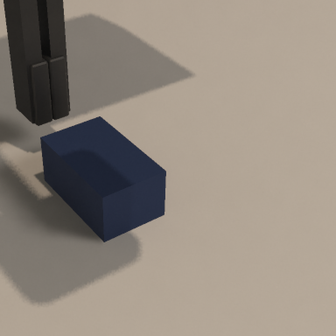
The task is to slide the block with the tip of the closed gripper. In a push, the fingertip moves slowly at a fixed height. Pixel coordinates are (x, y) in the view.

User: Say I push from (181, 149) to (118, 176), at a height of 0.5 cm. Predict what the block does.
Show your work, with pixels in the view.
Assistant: In the view, it goes mostly left.
The center of mass is at (102, 175). Projected to the push's height, it's at (102, 183).
The push's line passes through the center of mass.
Pushing left, through the center of mass, slides it with almost no turn.
Answer: It slides along with almost no turn.
